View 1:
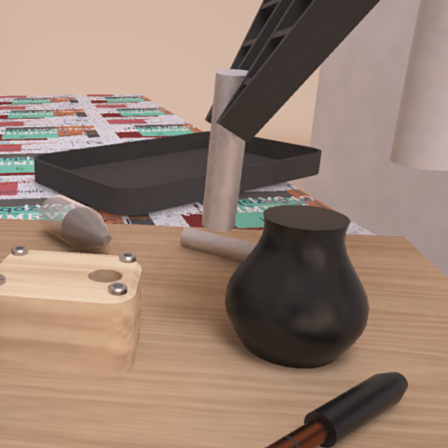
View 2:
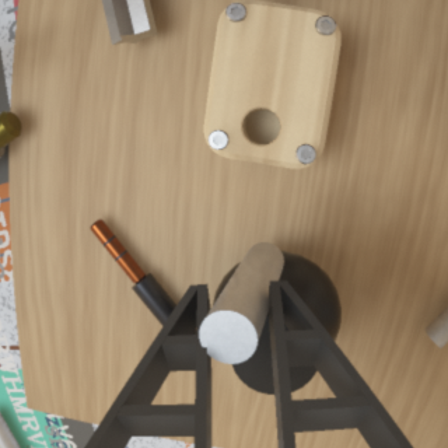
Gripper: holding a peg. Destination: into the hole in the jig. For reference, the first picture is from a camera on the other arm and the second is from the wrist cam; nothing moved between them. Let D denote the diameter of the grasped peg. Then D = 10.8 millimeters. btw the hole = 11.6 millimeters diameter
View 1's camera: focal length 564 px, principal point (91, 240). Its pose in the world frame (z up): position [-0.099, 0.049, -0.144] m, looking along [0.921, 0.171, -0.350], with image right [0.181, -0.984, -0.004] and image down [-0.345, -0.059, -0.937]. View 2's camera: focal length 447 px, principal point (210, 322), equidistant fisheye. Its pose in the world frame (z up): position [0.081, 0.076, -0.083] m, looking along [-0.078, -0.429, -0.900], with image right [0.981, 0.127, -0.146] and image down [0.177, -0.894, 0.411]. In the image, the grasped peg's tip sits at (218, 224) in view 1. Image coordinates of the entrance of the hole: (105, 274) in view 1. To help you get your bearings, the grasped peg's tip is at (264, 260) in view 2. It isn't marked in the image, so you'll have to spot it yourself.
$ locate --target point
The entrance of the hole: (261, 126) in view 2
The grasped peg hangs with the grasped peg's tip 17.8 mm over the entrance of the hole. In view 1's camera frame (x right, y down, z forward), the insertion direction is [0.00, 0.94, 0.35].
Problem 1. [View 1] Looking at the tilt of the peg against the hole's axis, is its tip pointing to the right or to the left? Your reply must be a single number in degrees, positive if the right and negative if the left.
-1
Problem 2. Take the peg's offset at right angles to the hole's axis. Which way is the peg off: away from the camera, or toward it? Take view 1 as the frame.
away
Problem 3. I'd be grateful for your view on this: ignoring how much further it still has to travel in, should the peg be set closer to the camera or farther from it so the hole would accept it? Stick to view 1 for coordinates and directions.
closer
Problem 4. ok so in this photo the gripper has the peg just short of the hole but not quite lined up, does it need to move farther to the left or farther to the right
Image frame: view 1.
farther to the left
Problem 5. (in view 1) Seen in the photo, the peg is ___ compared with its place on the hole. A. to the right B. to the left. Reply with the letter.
A
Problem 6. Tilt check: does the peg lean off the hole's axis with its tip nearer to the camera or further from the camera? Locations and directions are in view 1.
further
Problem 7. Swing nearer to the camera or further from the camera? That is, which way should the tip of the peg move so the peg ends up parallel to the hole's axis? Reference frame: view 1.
nearer
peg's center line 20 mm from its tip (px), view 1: (224, 167)
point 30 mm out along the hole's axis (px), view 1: (105, 190)
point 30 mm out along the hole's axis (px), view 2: (256, 125)
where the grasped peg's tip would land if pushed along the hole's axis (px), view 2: (266, 244)
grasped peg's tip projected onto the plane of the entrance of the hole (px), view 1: (214, 273)
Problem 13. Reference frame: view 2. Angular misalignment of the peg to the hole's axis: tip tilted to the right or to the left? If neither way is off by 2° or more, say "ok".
right
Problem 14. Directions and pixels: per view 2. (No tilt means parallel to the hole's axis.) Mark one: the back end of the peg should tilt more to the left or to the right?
right
